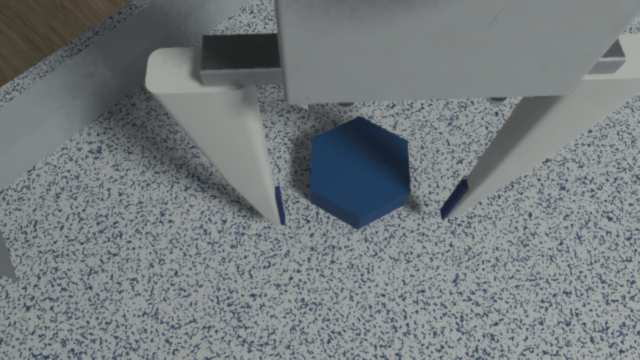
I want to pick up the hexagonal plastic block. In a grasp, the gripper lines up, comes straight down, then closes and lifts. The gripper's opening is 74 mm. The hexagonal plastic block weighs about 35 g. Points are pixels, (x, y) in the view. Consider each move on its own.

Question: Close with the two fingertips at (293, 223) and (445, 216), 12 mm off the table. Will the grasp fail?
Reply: Yes

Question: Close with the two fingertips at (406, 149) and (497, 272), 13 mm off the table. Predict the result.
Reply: A finger hits the hexagonal plastic block on the way in.

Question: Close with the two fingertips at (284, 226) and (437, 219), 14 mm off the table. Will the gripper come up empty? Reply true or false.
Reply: true

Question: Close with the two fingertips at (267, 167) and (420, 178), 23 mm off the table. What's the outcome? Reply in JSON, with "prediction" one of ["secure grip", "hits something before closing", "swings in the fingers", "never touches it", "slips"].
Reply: {"prediction": "never touches it"}

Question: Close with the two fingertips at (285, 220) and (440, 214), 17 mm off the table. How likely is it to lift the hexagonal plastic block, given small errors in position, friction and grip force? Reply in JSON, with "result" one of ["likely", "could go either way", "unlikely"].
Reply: {"result": "unlikely"}

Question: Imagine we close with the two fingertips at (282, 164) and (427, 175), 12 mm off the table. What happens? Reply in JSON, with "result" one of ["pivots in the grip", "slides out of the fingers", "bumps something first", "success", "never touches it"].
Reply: {"result": "success"}

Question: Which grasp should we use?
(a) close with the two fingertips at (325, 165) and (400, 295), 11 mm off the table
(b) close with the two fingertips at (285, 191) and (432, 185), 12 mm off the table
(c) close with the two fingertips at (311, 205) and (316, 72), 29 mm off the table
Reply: (b)

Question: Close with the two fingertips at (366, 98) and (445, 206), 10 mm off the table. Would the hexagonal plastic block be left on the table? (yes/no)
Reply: yes
